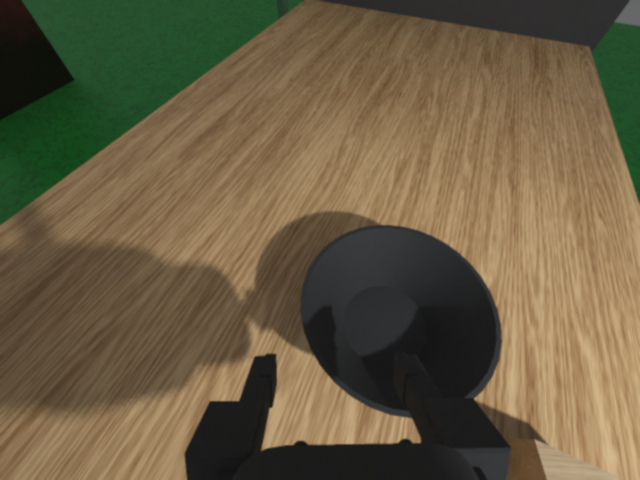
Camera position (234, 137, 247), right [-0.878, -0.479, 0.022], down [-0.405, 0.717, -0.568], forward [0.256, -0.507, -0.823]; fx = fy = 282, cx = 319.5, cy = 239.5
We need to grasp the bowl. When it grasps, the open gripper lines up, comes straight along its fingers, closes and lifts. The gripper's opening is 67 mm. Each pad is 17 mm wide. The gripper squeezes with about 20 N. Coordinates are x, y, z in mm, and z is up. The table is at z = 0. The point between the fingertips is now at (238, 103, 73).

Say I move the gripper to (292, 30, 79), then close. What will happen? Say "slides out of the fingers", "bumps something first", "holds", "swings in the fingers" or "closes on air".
closes on air
